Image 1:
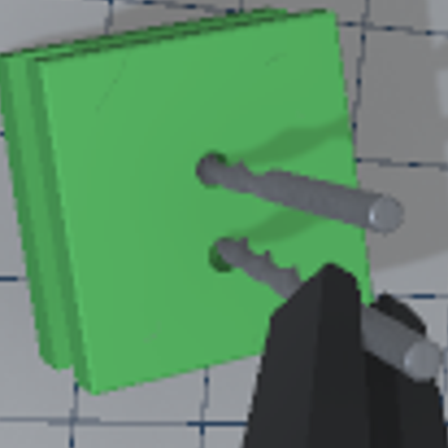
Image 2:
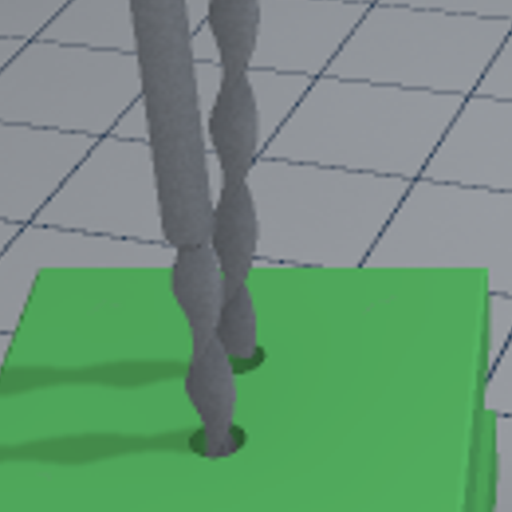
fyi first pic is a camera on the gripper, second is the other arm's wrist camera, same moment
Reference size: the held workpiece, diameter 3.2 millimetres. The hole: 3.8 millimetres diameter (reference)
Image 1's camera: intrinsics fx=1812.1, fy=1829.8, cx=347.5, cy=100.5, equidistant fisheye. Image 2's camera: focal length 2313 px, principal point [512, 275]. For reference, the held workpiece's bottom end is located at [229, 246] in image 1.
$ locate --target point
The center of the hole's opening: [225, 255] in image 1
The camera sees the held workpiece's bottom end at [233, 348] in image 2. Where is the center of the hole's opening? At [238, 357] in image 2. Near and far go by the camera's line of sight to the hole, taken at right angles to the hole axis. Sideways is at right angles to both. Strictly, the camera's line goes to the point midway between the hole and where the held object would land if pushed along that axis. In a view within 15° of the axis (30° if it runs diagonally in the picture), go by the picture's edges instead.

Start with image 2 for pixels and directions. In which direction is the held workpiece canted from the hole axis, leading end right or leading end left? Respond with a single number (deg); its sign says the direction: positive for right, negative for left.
-6
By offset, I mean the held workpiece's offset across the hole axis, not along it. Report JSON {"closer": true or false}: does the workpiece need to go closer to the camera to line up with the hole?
{"closer": false}
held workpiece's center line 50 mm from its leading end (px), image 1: [407, 350]
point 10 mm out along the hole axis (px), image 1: [262, 269]
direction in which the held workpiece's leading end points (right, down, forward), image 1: [-0.34, -0.09, 0.93]
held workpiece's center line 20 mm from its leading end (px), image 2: [233, 95]
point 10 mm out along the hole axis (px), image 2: [222, 238]
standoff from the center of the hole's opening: 1.7 mm
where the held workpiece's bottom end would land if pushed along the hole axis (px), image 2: [235, 368]
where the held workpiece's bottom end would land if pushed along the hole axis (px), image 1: [223, 243]
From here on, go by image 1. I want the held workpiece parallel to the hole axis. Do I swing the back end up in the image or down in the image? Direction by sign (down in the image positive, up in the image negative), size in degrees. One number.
-4
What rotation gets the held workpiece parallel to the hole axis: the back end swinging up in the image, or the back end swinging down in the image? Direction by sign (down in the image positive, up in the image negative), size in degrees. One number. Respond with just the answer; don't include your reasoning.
-4
